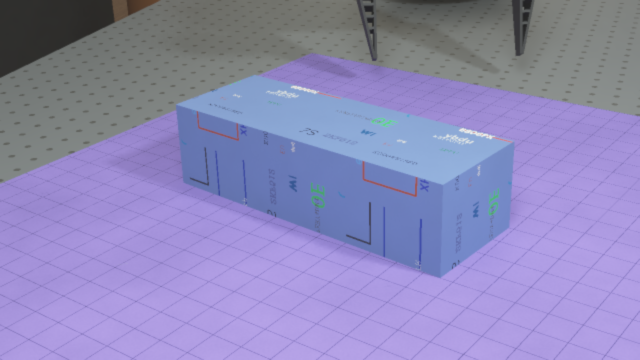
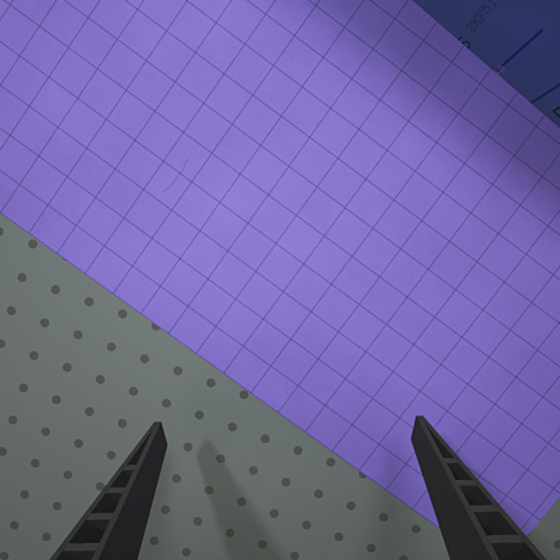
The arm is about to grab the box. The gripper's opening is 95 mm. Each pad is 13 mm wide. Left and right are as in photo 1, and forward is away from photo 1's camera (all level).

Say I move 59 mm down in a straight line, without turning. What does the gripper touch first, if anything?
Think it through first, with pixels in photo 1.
Path of the gripper's tip: (447, 57) to (444, 138)
Height above the table: 17 mm to -42 mm
After 15 mm, a finger hits the table at (516, 76).
Answer: The table
